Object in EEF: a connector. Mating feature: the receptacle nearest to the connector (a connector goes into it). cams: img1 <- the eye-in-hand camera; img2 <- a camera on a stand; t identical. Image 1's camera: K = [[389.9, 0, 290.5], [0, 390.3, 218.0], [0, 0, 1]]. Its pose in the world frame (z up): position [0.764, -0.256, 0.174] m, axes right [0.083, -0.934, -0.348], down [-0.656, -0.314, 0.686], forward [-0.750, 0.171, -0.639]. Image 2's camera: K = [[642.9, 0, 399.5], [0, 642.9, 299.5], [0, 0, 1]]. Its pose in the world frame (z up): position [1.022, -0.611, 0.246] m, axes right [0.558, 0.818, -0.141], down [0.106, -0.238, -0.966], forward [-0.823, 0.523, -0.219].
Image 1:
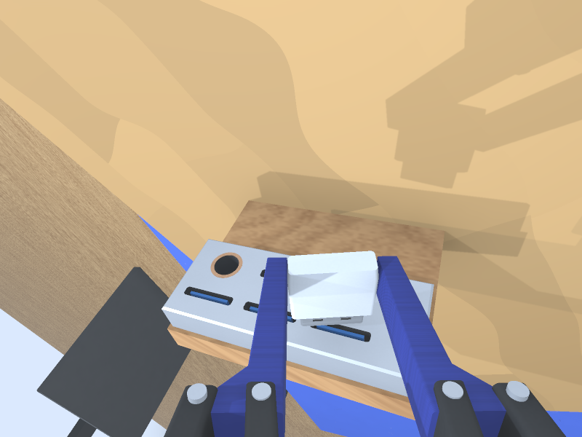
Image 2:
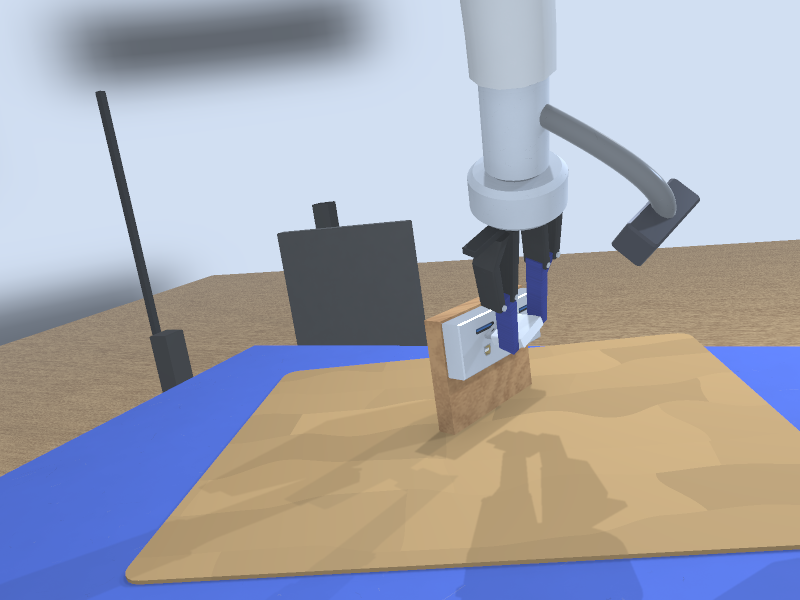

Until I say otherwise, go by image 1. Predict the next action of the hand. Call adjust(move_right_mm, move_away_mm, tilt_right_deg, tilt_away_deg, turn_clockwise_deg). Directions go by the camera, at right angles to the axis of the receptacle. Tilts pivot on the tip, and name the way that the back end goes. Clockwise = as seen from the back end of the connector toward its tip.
adjust(3.3, -1.6, -4, 2, 22)

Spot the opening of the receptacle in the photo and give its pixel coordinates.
[339, 329]

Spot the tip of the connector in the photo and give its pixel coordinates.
[331, 320]

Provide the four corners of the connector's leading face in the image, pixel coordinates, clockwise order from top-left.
[300, 317], [361, 313], [363, 323], [300, 326]

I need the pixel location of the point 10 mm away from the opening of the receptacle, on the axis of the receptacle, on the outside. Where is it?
[338, 317]

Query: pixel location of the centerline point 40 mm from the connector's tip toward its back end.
[332, 265]

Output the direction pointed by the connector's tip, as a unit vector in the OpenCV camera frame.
[0.07, 0.69, 0.72]

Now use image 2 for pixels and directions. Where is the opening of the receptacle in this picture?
[485, 327]

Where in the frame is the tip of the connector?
[493, 327]

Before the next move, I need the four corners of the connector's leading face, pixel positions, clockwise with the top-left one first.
[500, 316], [502, 320], [485, 339], [483, 335]

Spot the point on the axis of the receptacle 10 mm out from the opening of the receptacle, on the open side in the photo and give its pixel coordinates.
[494, 328]

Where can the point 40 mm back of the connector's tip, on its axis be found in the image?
[530, 331]

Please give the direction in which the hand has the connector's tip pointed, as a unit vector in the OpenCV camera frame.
[-0.68, -0.06, 0.73]

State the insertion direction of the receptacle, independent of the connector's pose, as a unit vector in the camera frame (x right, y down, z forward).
[-0.73, -0.05, 0.68]

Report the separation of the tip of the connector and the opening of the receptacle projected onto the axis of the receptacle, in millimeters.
5.8 mm

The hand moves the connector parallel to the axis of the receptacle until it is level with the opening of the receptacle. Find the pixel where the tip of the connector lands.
[487, 327]

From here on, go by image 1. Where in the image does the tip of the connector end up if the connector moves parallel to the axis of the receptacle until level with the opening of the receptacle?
[332, 327]
